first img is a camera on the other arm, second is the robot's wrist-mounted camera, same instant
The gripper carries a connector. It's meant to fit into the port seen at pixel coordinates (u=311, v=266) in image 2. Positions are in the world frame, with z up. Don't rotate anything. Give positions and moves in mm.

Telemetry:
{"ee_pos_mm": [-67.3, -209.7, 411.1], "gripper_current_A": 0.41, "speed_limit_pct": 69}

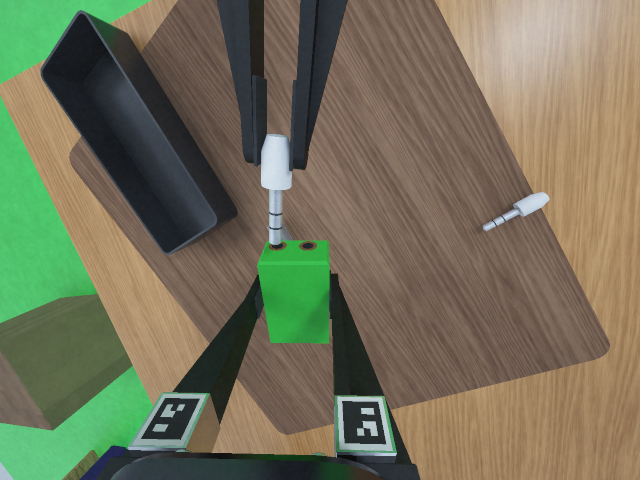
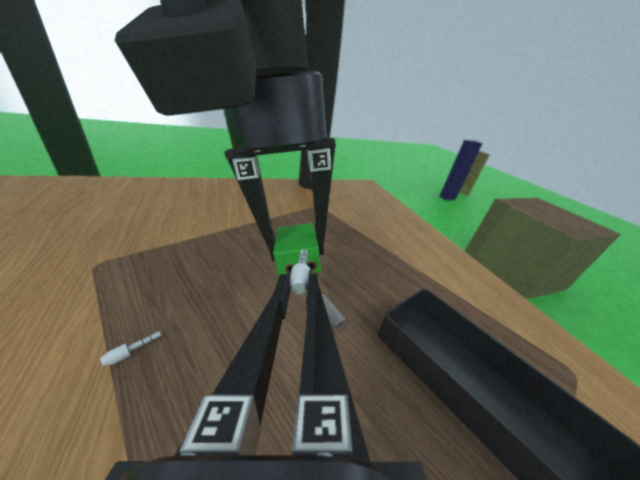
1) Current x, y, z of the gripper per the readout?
[-67.3, -209.7, 411.1]
